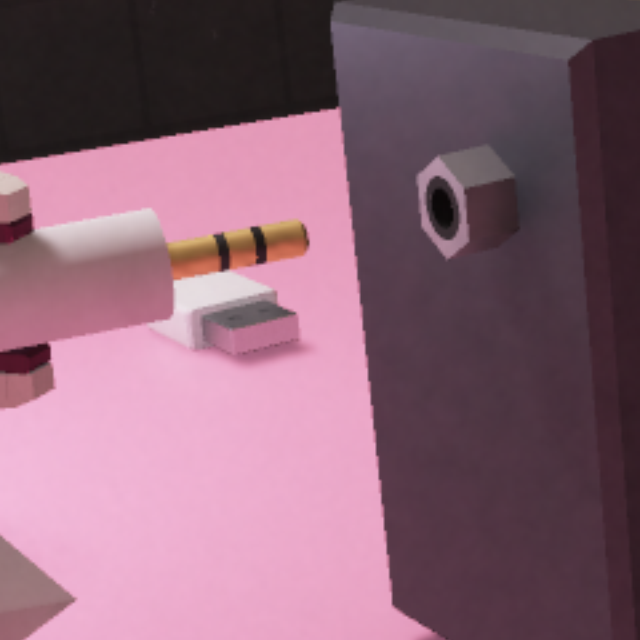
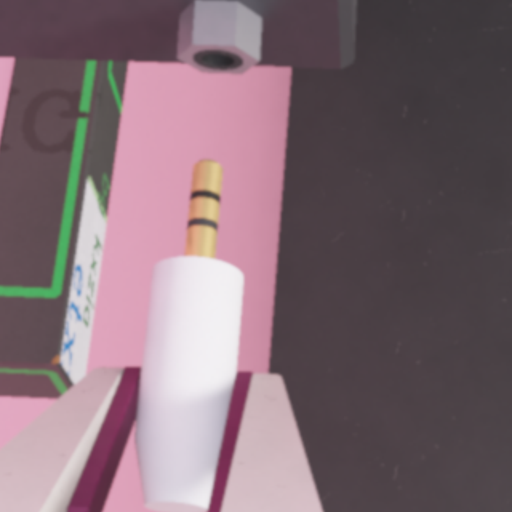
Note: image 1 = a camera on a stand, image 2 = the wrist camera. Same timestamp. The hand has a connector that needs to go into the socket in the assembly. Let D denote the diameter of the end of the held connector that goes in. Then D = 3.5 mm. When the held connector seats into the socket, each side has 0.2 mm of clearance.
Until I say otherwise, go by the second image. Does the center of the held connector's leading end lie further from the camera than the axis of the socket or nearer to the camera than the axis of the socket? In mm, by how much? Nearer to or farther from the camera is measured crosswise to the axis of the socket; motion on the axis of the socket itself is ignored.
1.9 mm nearer
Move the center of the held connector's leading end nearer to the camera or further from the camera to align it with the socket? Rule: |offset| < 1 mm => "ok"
further
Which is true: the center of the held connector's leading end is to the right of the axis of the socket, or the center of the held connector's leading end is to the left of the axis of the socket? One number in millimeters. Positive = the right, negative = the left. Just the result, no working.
-0.4
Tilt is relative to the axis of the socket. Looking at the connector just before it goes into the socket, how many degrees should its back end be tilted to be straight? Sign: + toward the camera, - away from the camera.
-10°
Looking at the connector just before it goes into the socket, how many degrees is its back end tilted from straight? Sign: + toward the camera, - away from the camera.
+10°
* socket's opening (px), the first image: (442, 208)
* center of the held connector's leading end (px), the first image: (304, 236)
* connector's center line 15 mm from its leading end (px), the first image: (148, 265)
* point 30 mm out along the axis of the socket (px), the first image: (152, 277)
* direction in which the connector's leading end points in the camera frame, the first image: [0.96, -0.20, 0.17]
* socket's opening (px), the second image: (218, 59)
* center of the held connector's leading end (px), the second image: (208, 164)
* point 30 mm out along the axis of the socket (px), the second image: (202, 304)
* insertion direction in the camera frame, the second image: [0.05, -0.99, 0.15]
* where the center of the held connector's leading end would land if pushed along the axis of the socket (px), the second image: (215, 53)
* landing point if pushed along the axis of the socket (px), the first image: (432, 206)
